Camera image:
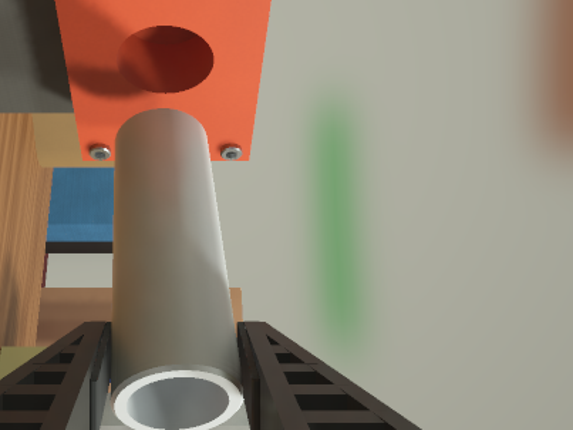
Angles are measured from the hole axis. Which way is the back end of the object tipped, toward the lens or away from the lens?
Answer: Toward the lens

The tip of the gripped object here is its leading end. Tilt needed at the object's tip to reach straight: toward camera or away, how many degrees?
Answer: Toward, 11°

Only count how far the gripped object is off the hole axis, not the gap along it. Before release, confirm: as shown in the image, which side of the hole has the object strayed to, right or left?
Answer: Left

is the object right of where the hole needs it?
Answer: no

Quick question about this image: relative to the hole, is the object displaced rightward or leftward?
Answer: It's displaced leftward.

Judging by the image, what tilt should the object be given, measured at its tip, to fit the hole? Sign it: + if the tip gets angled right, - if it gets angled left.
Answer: 3°

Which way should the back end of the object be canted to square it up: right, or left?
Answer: It should be canted left.

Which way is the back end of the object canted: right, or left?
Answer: It's canted right.

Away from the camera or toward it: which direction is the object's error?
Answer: Away from the camera.

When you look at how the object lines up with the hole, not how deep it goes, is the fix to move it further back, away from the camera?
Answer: No
